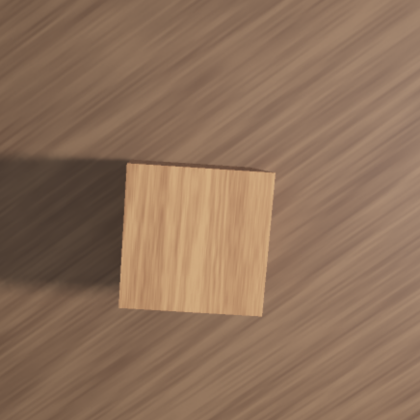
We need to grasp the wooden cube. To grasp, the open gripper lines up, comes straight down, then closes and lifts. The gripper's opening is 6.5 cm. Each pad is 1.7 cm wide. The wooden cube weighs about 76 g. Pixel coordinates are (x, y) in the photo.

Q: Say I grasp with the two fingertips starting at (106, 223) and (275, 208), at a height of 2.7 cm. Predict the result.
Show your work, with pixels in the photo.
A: Way in: clear.
The fingers overlap it by 2.4 cm from their tips.
Width at the pads: 5.2 cm
Once gripped, the pads press on it about 10° from head-on.
Weight: about 76 g
Center of mass: (190, 230), 0.6 cm horizontally from the middle of where it's gripped
The pads can hold that.
Answer: It's held firmly, and lifts cleanly.
